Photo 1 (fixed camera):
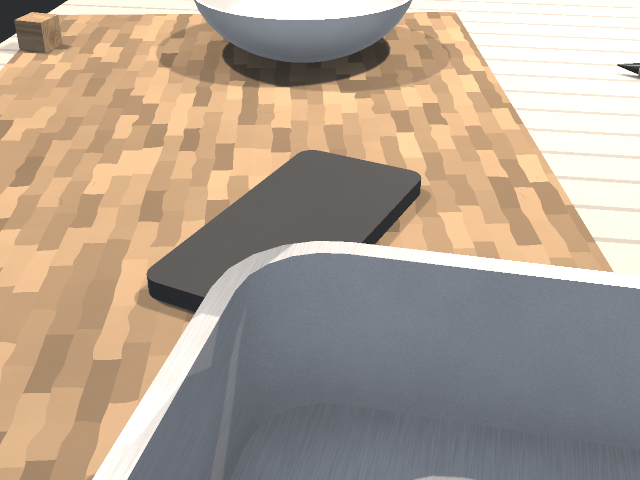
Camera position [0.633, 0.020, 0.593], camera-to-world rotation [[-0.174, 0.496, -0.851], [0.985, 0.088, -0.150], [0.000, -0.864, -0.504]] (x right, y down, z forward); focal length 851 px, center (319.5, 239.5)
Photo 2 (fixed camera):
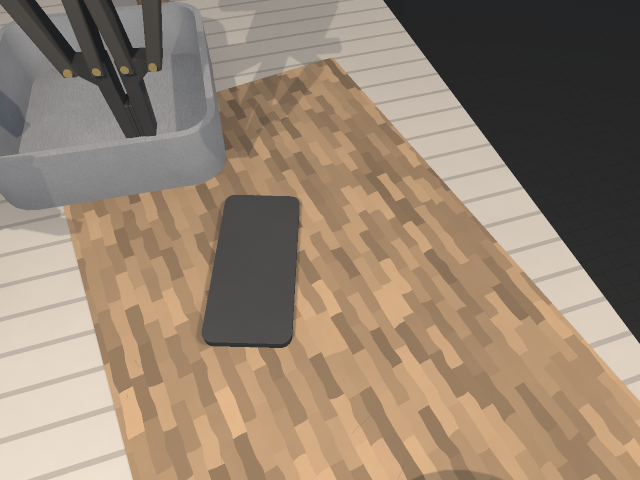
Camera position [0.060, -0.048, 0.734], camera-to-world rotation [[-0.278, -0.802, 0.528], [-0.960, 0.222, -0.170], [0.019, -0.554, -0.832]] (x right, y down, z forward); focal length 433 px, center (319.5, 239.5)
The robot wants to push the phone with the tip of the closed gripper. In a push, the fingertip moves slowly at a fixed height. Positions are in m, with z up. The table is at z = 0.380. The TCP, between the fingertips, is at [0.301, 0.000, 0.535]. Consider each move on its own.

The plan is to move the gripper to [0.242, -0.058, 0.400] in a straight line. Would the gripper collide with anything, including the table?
No

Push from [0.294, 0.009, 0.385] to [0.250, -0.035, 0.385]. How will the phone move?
It slides, and turns counterclockwise by about 25° (seen from above).

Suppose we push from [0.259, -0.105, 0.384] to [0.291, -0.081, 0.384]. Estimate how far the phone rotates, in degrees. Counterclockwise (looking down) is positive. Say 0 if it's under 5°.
20
